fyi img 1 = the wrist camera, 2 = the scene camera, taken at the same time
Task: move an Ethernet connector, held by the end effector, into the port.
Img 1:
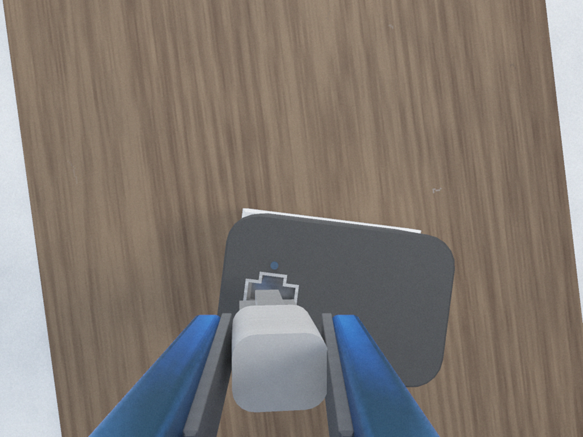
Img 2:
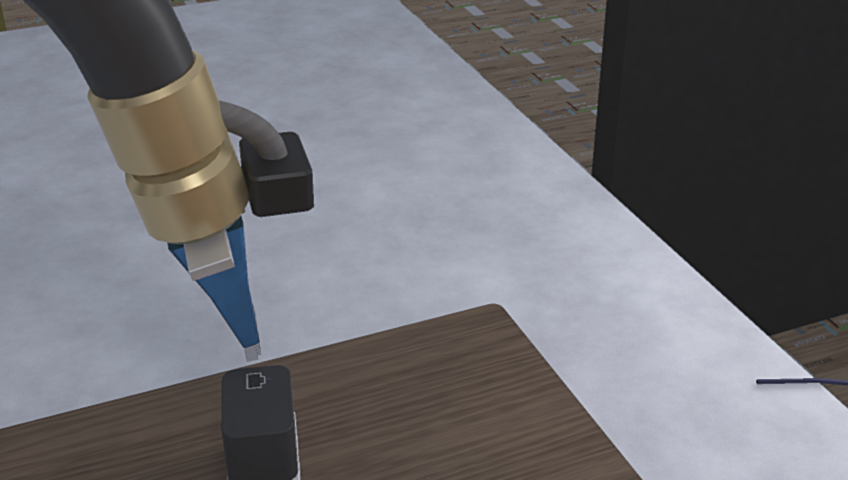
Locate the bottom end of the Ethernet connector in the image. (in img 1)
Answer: (266, 314)
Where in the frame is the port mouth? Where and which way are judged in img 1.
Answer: (270, 298)
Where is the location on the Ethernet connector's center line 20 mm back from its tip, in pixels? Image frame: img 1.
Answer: (273, 344)
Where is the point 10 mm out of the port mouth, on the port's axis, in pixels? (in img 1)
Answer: (268, 306)
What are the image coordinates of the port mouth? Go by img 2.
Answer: (253, 380)
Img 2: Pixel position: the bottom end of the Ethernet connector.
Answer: (251, 354)
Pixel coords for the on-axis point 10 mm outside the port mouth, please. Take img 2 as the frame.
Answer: (252, 367)
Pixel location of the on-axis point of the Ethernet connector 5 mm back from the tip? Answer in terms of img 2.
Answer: (250, 347)
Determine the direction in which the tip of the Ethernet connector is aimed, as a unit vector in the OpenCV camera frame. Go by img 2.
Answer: [0.01, 0.77, 0.64]
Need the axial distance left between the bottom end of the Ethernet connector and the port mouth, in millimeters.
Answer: 19.7
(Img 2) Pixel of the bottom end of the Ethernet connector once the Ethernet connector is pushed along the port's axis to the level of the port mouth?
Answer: (254, 380)
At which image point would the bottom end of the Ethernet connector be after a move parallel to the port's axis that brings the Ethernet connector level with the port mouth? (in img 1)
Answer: (270, 298)
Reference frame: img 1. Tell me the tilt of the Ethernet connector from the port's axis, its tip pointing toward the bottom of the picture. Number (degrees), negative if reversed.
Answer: -2
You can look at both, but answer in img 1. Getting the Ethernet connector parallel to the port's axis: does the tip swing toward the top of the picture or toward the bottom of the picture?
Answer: Down
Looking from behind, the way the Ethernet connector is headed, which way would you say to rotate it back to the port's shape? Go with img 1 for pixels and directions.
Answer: Clockwise.
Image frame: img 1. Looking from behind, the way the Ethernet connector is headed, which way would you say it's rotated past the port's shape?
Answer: Counterclockwise.
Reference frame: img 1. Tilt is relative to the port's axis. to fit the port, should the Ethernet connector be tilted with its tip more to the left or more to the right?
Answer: right
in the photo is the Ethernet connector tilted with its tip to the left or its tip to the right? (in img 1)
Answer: left
